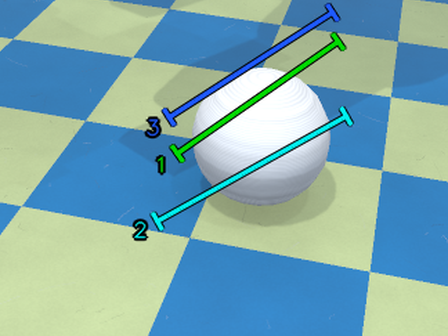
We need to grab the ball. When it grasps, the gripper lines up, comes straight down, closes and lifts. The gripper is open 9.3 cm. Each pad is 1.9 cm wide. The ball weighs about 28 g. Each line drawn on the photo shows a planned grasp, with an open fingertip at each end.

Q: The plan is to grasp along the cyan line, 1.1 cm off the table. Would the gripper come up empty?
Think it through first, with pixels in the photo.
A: Open fingertips: [157, 221] and [346, 116]
Way in: clear.
The fingers overlap it by 3.3 cm from their tips.
Width at the pads: 4.3 cm
Once gripped, the pads press on it head-on.
Weight: about 28 g
Center of mass: [261, 136], 0.1 cm horizontally from the middle of where it's gripped
The pads can hold that.
Answer: No.
